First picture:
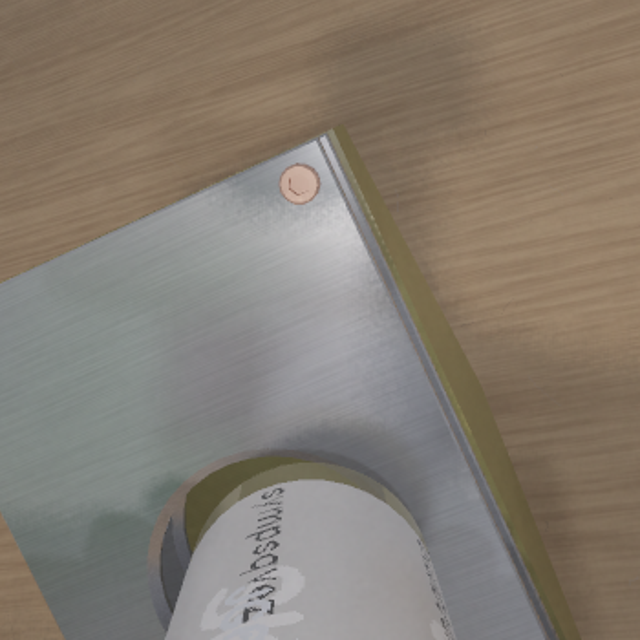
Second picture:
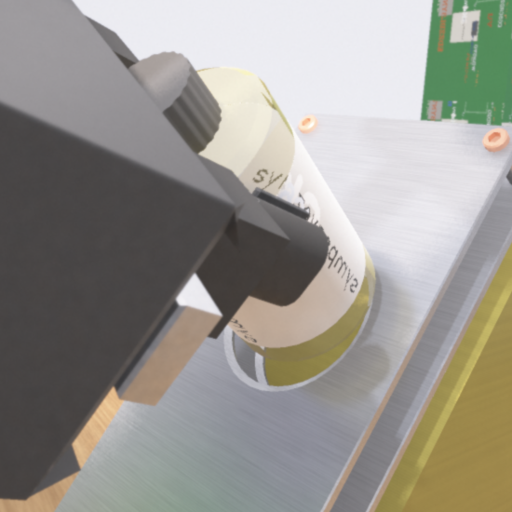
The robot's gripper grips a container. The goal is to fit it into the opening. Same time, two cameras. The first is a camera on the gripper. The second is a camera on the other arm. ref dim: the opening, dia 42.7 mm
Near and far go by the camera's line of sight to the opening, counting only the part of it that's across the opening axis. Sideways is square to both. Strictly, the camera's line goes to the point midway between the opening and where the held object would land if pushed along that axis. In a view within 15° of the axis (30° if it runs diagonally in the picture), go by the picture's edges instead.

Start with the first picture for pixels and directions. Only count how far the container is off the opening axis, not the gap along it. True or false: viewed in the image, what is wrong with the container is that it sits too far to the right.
True
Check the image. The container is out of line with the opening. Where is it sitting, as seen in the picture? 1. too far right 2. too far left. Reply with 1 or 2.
1
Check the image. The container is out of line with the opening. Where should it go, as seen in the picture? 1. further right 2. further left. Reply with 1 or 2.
2
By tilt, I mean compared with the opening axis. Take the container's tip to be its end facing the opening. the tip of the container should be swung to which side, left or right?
right
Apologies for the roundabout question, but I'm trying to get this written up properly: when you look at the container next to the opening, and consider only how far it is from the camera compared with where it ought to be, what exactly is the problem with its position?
It's too close to the camera
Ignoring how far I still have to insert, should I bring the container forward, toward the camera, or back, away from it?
I should bring it back.
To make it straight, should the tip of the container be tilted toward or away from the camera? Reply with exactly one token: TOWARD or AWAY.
TOWARD
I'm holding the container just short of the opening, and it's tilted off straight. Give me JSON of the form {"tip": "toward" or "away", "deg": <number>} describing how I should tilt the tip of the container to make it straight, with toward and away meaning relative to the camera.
{"tip": "toward", "deg": 7}
